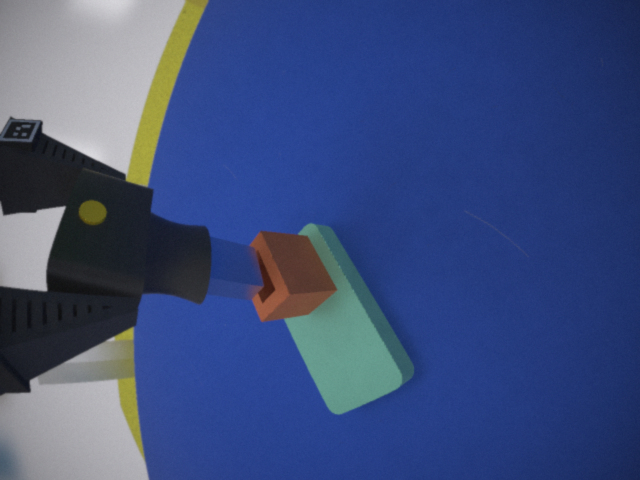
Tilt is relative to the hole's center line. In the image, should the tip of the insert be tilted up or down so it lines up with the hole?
up

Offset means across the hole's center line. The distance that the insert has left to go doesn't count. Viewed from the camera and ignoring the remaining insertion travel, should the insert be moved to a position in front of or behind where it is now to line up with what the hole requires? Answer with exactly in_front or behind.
behind

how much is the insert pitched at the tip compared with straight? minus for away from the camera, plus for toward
+6°

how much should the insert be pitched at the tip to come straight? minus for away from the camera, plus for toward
-6°

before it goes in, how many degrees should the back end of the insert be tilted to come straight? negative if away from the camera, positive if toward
+6°

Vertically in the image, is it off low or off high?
High
